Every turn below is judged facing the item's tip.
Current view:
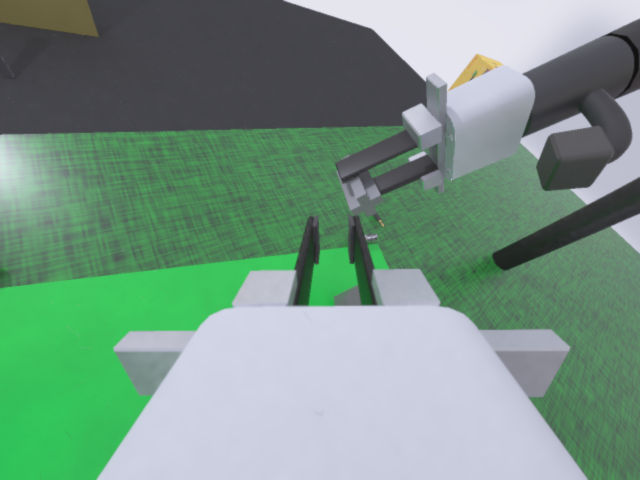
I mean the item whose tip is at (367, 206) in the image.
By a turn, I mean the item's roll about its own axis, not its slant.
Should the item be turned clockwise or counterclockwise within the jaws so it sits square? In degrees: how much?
Clockwise, 6 degrees
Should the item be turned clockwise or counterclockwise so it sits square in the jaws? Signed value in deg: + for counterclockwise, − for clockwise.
-6
